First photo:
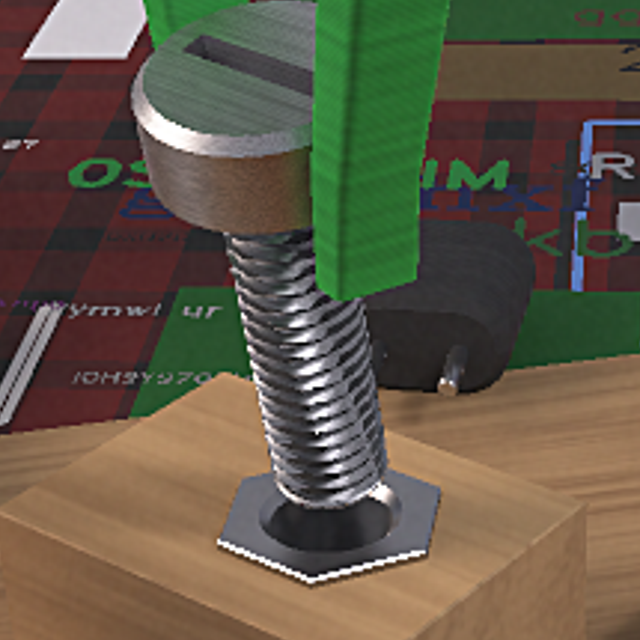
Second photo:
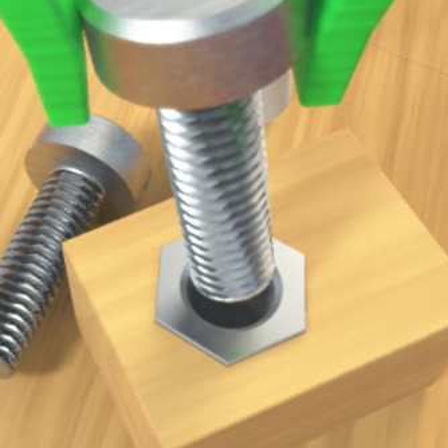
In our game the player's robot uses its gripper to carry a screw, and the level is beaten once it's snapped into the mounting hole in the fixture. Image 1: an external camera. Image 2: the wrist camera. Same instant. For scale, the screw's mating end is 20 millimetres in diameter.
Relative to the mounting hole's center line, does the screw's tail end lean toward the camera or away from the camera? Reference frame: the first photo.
toward
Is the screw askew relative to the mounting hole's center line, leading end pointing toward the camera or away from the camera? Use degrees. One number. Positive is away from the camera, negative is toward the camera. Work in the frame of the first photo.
12
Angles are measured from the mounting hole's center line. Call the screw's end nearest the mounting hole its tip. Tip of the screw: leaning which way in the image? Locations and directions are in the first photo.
Right
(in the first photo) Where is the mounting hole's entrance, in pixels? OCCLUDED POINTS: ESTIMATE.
[330, 513]
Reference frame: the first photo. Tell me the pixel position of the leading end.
[331, 471]
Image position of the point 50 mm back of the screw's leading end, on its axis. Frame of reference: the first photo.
[289, 234]
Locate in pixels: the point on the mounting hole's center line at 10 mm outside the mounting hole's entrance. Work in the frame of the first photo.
[327, 463]
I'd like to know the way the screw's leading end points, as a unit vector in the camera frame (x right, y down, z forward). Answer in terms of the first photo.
[0.12, 0.66, 0.74]
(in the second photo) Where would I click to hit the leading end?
[232, 270]
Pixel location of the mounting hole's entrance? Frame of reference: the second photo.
[231, 286]
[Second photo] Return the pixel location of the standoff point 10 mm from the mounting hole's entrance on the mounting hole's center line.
[234, 265]
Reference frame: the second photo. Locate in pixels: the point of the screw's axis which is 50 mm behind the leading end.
[208, 103]
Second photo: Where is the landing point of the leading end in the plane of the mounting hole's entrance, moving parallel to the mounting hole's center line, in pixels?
[229, 287]
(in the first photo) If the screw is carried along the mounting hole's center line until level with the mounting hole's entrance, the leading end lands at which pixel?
[334, 513]
